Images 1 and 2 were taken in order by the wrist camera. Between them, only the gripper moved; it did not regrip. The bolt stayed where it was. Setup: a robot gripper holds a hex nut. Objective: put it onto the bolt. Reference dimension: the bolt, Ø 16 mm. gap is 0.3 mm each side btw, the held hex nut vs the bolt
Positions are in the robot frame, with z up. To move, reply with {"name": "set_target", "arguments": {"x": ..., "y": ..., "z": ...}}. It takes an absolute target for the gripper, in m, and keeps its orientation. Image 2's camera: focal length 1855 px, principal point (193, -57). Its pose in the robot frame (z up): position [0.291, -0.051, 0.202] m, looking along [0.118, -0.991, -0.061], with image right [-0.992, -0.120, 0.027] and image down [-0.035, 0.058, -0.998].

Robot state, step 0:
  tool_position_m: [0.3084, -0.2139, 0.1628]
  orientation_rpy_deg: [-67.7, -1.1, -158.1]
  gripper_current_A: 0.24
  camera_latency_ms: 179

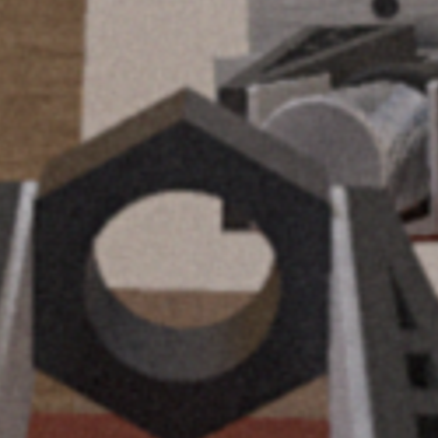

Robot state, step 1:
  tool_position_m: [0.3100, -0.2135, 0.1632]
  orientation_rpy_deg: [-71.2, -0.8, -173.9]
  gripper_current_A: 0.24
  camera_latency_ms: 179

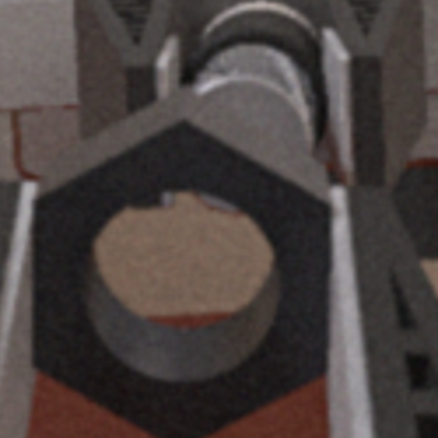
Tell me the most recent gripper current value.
0.24 A

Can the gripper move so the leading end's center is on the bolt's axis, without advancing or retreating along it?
{"name": "set_target", "arguments": {"x": 0.3060, "y": -0.2138, "z": 0.1676}}

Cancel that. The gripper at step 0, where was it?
[0.3084, -0.2139, 0.1628]
